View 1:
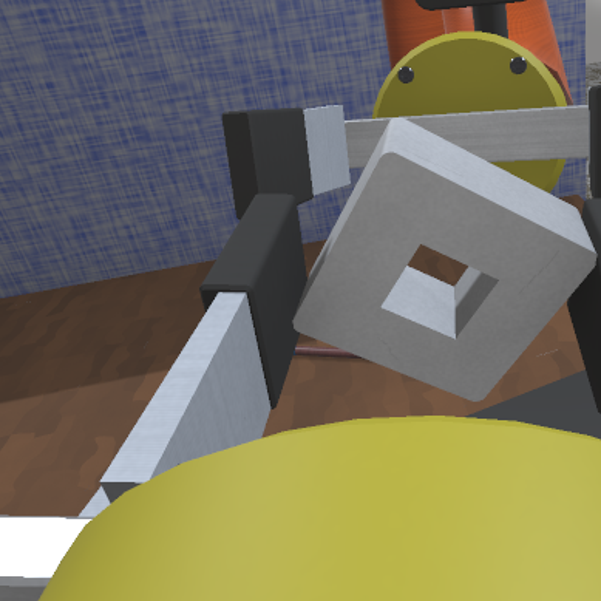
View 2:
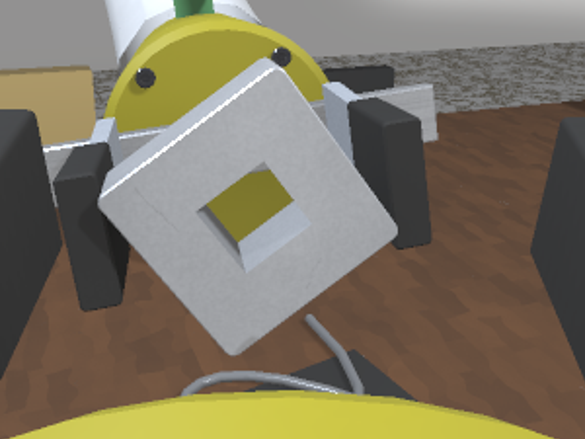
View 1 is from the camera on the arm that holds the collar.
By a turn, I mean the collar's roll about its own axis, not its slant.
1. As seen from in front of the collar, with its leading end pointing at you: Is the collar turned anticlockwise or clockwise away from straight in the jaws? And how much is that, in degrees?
28.0° anticlockwise
